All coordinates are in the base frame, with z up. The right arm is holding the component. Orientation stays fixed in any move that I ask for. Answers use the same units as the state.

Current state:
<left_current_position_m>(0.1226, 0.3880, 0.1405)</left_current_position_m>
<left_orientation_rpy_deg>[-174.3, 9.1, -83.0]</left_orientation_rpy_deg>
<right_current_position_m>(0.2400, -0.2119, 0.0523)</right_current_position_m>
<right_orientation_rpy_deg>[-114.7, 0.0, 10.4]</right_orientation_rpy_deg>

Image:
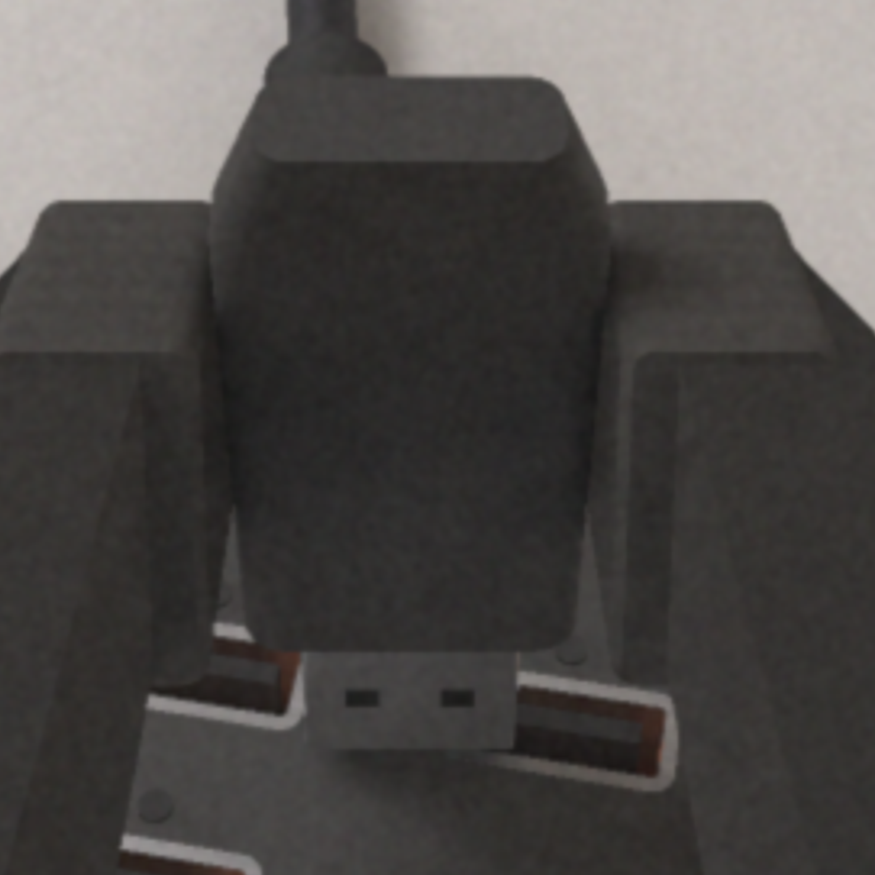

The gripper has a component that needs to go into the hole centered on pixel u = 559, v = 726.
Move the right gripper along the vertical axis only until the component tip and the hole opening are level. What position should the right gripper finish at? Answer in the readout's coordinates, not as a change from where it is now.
(0.2400, -0.2119, 0.0507)
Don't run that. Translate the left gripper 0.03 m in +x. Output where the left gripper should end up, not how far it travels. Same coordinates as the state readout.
(0.1526, 0.3880, 0.1405)
